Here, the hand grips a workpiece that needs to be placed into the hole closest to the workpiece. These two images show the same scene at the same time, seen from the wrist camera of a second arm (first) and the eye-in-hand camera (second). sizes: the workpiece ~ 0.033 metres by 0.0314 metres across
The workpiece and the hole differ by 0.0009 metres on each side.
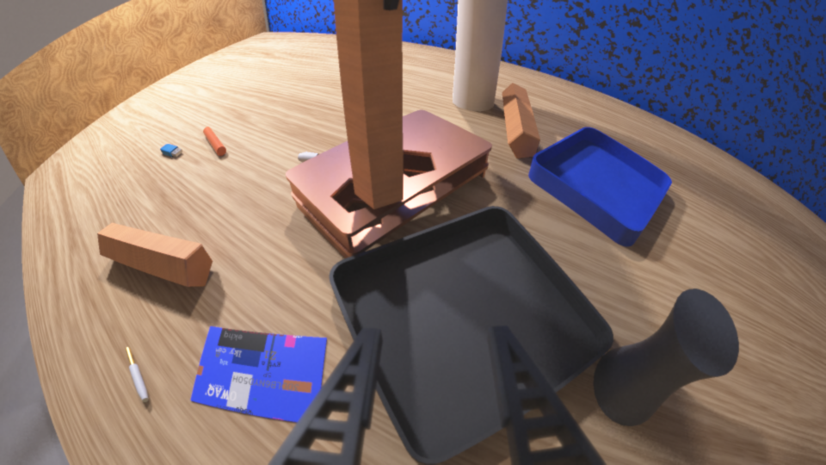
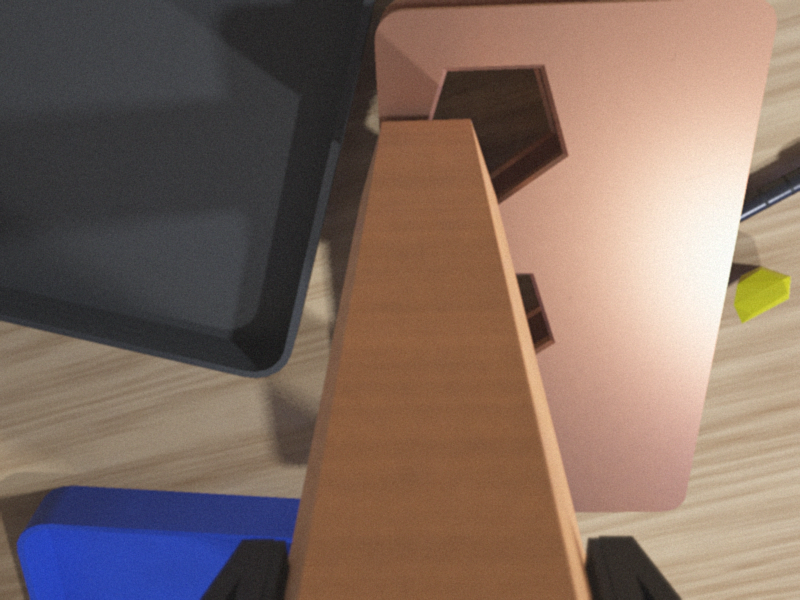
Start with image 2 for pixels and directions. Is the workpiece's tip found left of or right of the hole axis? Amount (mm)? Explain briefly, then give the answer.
Tip at [427, 177], hole at [492, 133]
Gap along the axis ≈ 5.7 mm
Pushed straight in, it lands at [427, 169]
Its miss has a component of 69.8 px left
Scale that way ≈ 4.1 px/mm
Offset = 69.8 / 4.1 = 17.0 mm
Answer: left, 17.0 mm
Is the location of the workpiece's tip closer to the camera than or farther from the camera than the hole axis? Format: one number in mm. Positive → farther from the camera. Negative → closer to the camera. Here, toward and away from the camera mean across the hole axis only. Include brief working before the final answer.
Image 2: tip at [427, 177], hole at [492, 133]
Image 1: tip at [381, 192], hole at [357, 193]
Let g be the gap along the axis, d the offset away from image 2's camera, and s the offset to the right in image 2
s ≈ -17.0 mm
In image 2 it looks 4.8 mm out along the axis: 0.29 g + 0.95 d + 0.15 s = 4.8
In image 1 it looks -1.7 mm out along the axis: 0.76 g + 0.41 d + 0.5 s = -1.7
Solving: g = 5.7 mm, d = 6.0 mm
Answer: 6.0
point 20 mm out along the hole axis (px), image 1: [354, 170]
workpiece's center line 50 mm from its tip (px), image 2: [429, 268]
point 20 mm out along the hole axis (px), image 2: [500, 159]
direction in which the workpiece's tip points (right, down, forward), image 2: [0.03, -0.48, 0.88]
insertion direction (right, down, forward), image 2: [0.03, -0.48, 0.88]
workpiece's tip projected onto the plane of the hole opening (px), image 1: [381, 199]
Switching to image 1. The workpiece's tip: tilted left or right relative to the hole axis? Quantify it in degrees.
0°
